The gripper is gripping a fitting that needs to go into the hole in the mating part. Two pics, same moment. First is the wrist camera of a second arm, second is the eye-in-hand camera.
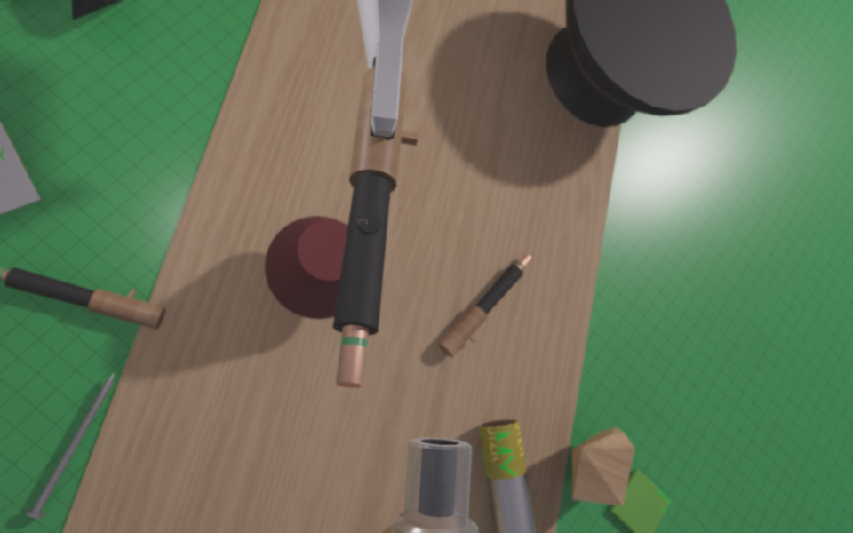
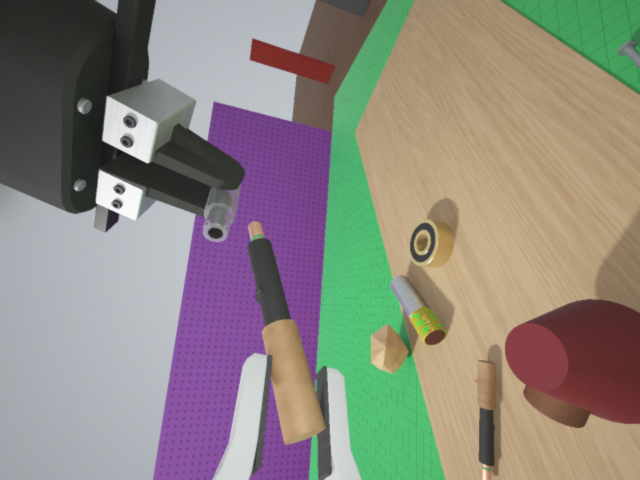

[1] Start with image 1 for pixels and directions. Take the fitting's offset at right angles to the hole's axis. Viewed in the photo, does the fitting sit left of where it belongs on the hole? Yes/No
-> Yes
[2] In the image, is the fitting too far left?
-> Yes
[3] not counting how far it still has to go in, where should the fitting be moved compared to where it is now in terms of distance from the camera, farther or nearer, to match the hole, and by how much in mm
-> nearer, 10.2 mm
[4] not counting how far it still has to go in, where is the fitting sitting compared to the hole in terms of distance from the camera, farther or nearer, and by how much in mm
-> farther, 10.2 mm
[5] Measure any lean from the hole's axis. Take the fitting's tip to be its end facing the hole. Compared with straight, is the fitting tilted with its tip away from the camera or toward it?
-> It's tilted with its tip toward the camera.
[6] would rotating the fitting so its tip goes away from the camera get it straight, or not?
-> yes
